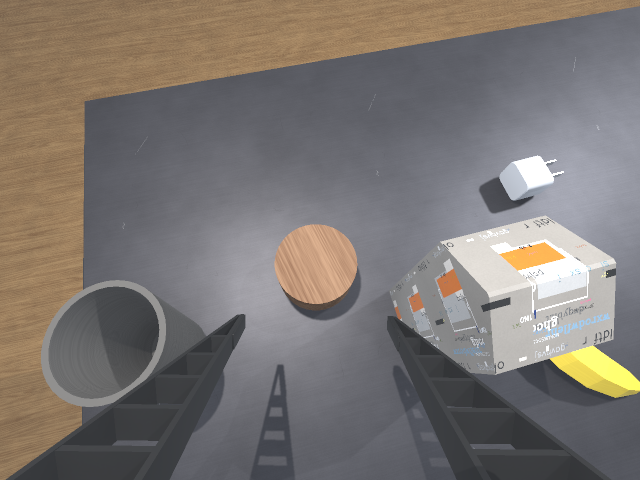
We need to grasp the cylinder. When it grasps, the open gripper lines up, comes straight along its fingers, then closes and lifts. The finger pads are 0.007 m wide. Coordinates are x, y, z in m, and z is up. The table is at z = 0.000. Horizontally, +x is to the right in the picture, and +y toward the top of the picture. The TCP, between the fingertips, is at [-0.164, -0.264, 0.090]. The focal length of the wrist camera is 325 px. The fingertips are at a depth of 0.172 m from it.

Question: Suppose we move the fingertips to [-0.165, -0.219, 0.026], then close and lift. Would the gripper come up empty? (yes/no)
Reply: no

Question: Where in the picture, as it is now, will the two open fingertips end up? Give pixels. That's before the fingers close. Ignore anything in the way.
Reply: [265, 269] and [363, 271]

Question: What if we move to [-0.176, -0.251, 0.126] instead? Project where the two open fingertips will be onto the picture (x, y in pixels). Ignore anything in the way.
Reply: [203, 280] and [374, 283]

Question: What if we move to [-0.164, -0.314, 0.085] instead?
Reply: [239, 424] and [391, 426]

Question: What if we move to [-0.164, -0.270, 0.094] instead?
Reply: [242, 331] and [389, 333]

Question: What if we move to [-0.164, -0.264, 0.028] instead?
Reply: [263, 330] and [369, 332]

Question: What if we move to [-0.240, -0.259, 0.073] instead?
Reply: [120, 314] and [249, 316]

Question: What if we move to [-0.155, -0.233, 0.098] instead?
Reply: [263, 260] and [402, 261]

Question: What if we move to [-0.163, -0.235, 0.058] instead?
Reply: [260, 280] and [374, 281]

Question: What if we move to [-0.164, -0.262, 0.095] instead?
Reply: [244, 314] and [388, 316]
